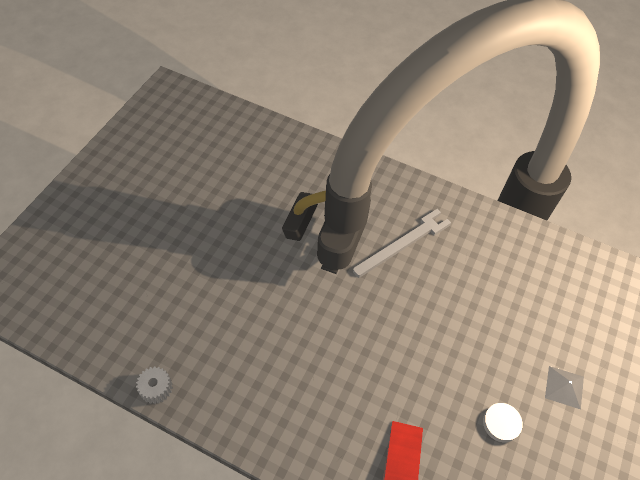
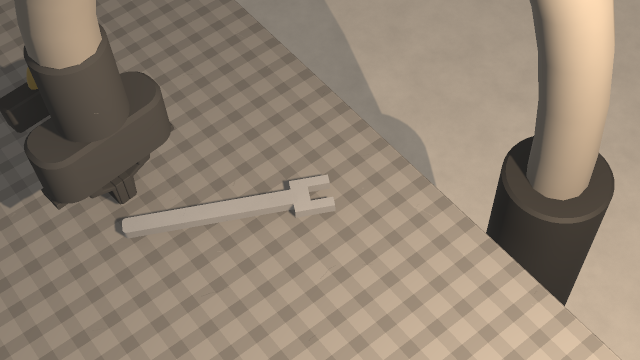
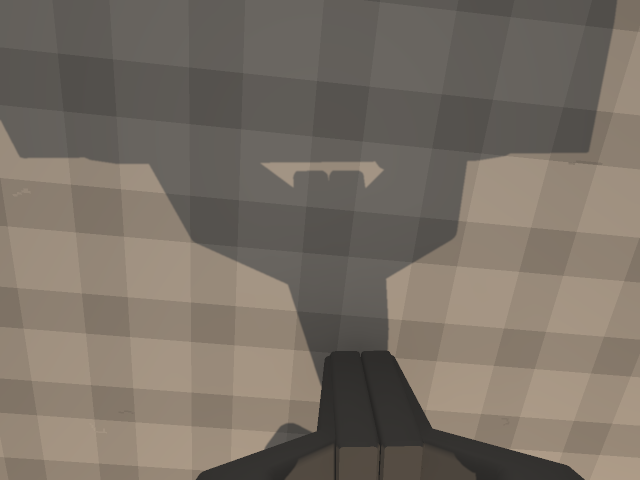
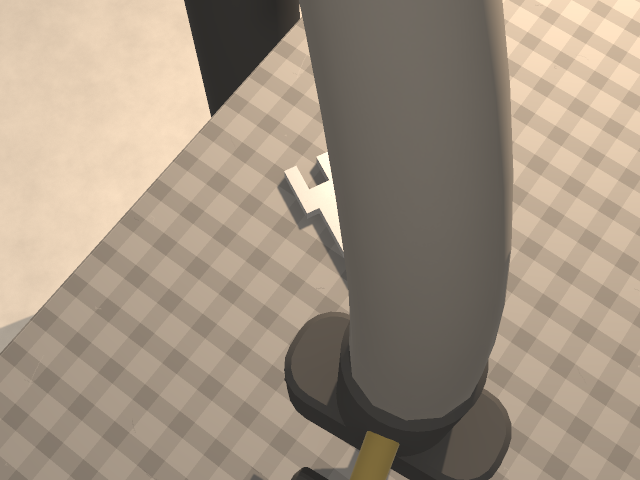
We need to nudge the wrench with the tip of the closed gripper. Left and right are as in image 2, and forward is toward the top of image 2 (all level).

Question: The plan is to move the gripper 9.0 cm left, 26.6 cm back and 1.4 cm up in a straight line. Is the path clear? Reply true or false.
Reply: true
